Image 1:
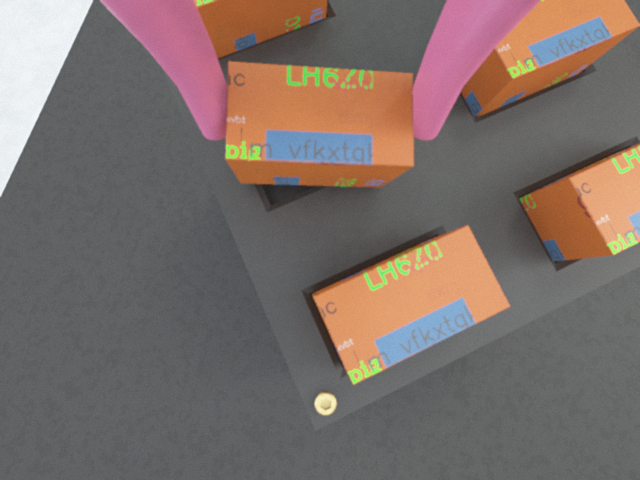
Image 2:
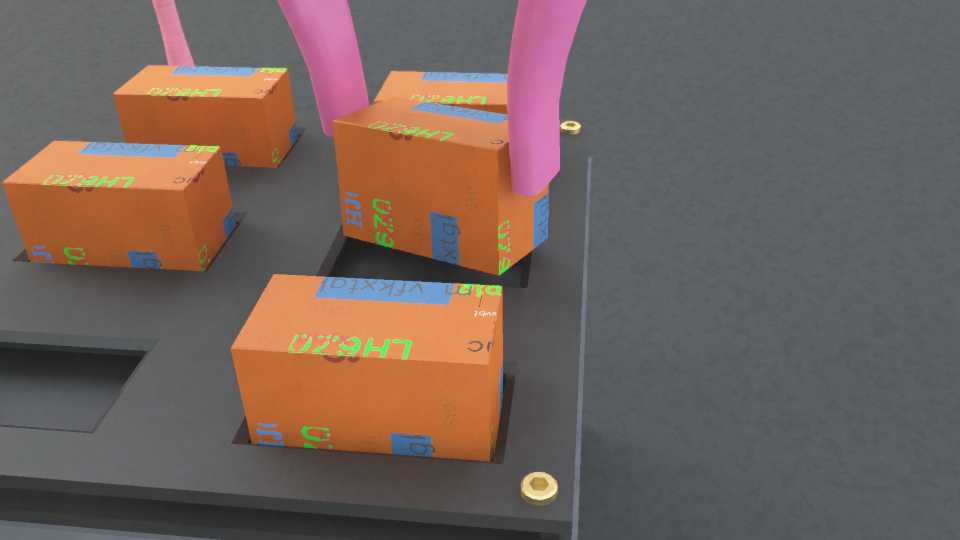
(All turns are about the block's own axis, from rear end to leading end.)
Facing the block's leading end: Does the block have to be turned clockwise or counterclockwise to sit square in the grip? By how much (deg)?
clockwise, 1°
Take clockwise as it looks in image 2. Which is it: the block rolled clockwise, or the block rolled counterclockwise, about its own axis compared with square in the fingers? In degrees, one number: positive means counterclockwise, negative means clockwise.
-1
